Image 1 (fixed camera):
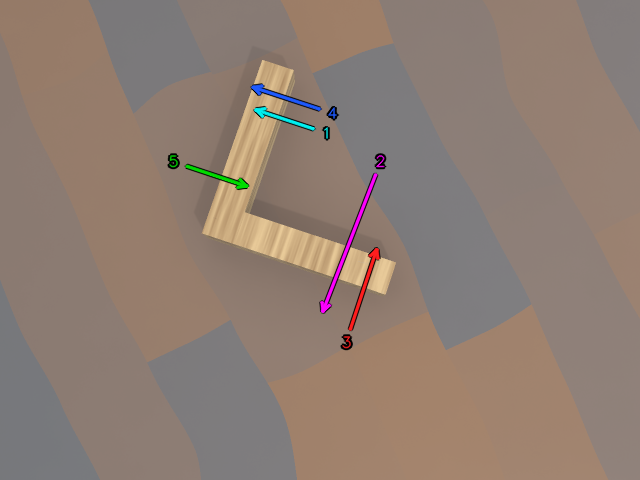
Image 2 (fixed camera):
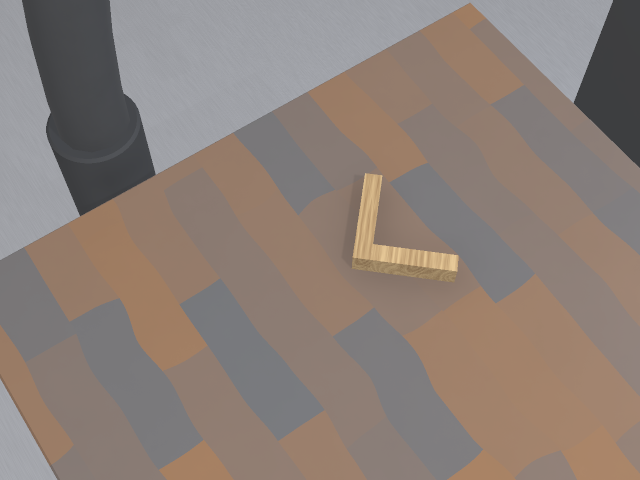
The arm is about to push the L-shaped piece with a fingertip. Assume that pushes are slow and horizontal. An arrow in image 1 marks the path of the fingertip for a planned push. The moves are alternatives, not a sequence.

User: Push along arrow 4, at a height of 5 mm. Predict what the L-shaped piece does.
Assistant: It slides, and turns counterclockwise by about 25° (seen from above).

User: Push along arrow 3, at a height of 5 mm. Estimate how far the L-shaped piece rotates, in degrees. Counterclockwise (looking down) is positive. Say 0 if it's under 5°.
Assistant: 25

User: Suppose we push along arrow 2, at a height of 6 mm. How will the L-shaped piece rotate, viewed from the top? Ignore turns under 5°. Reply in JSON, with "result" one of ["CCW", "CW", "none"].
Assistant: {"result": "CW"}
